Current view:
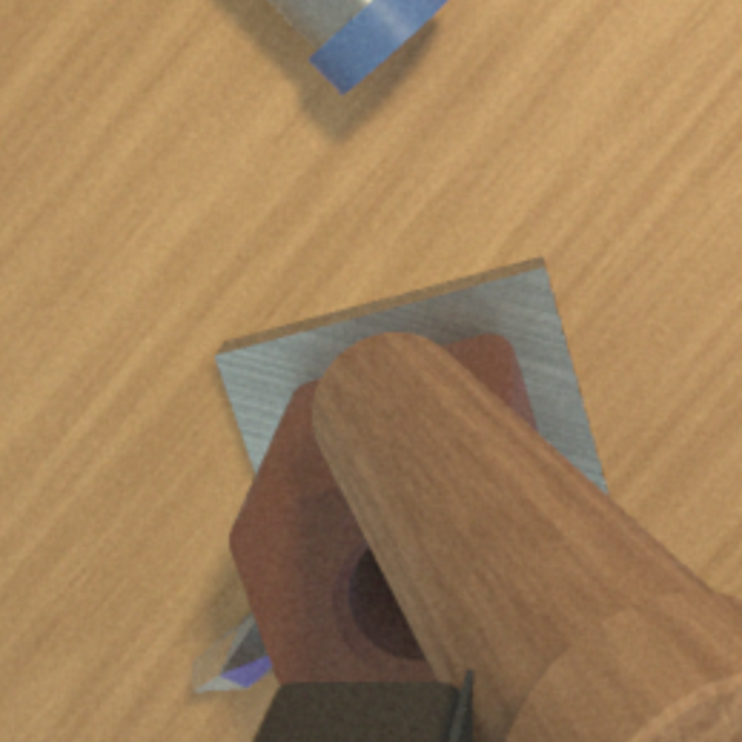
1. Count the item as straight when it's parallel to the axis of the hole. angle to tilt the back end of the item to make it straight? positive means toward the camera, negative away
-9°
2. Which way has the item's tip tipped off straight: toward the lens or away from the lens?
Away from the lens, by 9°.
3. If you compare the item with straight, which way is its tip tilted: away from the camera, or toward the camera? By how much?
Away from the camera, 9 degrees
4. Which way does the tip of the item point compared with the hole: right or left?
Left
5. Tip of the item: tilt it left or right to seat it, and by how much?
Right by 15°
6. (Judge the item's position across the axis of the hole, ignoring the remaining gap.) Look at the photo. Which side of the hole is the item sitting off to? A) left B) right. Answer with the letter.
A
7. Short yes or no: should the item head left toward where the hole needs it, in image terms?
No
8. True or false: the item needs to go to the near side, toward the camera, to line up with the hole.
False
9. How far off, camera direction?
33.6 mm too close to the camera.
